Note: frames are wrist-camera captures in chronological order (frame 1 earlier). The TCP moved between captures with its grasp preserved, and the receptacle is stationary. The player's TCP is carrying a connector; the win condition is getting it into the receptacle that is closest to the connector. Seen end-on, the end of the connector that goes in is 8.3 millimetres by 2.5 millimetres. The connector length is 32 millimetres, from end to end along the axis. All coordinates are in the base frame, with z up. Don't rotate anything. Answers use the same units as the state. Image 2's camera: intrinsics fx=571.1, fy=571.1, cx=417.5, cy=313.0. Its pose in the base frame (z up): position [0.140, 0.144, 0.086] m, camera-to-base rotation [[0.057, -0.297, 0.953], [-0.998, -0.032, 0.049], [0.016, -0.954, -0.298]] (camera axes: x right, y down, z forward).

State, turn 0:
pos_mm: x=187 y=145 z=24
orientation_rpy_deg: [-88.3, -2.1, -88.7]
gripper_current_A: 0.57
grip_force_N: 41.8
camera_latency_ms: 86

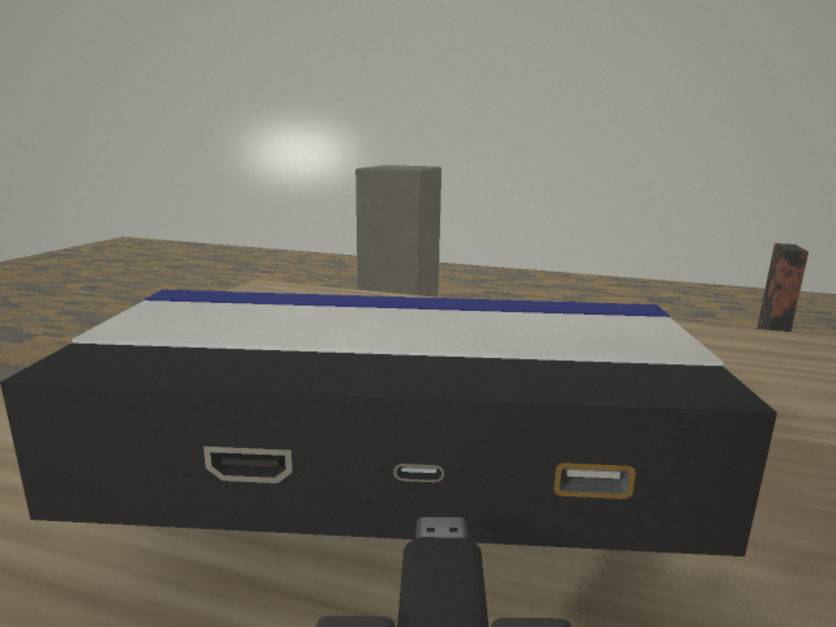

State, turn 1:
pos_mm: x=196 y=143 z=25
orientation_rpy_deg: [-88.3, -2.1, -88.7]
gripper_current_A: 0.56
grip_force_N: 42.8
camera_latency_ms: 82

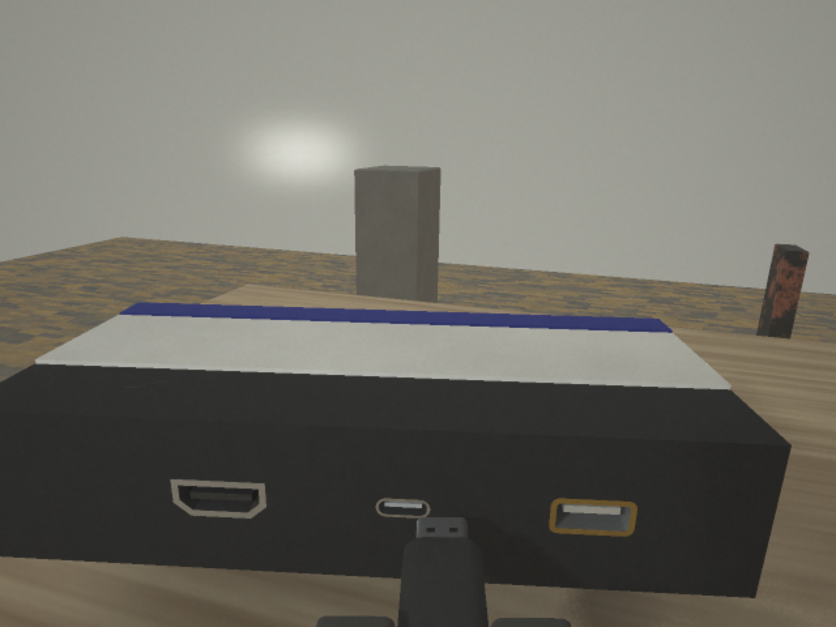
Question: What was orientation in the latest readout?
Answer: [-88.3, -2.1, -88.7]
